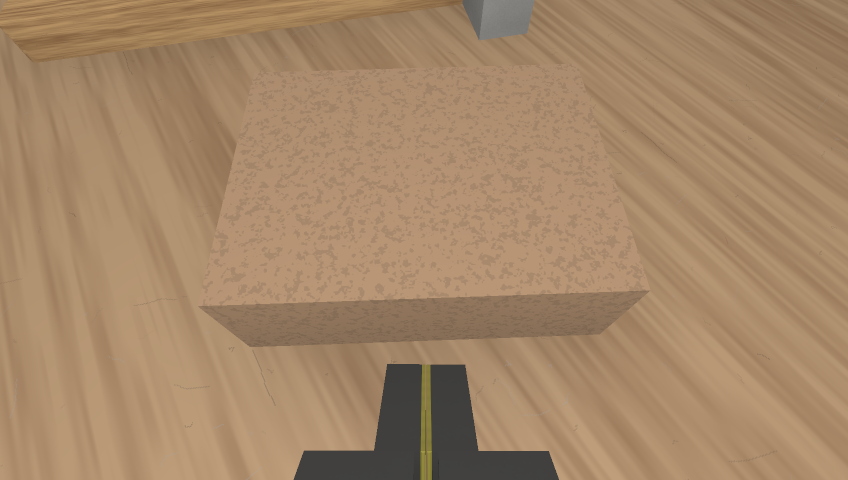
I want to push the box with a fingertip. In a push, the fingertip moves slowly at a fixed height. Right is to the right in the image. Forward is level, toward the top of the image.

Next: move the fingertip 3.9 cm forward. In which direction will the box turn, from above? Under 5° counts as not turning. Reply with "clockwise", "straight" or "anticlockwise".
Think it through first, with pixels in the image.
The push goes from (426, 397) to (425, 249).
In the image, it goes mostly up.
The center of mass is at (420, 199). Projected to the push's height, it's at (420, 176).
The push's line passes through the center of mass.
Pushing up, through the center of mass, slides it with almost no turn.
Answer: straight

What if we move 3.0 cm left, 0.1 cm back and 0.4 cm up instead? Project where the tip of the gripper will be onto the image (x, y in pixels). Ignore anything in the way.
(293, 396)

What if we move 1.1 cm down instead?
(426, 405)

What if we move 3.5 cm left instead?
(275, 397)

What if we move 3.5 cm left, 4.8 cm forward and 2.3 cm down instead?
(322, 260)
